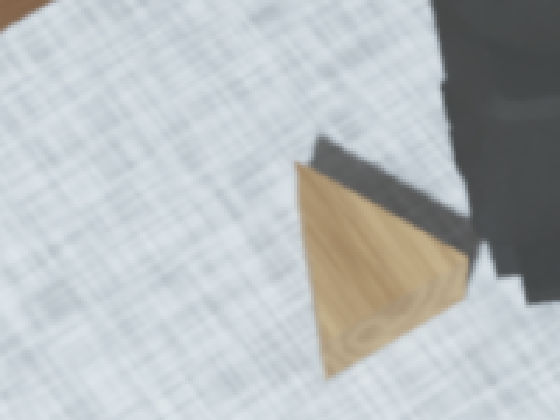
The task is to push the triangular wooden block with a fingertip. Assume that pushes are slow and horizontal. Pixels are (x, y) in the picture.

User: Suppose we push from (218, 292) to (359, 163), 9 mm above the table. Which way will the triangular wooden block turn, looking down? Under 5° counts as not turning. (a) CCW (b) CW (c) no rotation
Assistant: b
